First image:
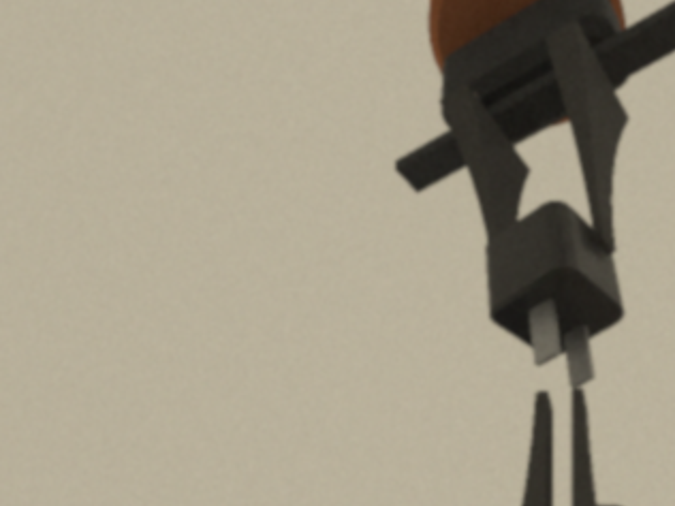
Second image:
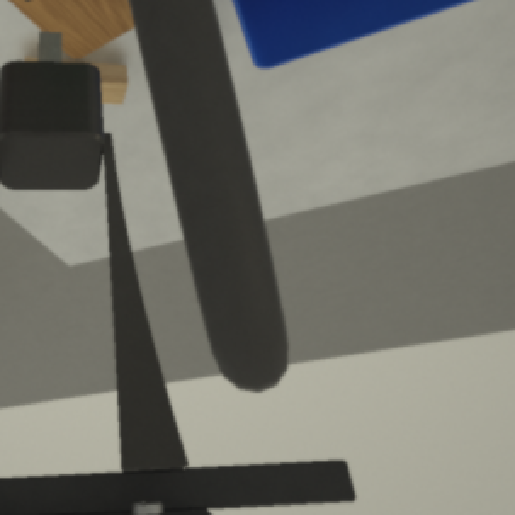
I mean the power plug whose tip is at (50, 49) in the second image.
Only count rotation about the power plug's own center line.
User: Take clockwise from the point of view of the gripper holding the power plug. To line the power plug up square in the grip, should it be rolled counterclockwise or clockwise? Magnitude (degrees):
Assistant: 8° counterclockwise

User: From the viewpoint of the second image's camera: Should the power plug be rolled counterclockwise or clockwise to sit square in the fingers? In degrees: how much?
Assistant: 8° counterclockwise

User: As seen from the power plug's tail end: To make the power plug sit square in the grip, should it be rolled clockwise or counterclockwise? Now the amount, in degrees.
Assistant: 8° counterclockwise

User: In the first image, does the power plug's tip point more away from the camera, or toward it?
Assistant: Toward

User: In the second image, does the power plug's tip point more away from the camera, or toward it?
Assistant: Away
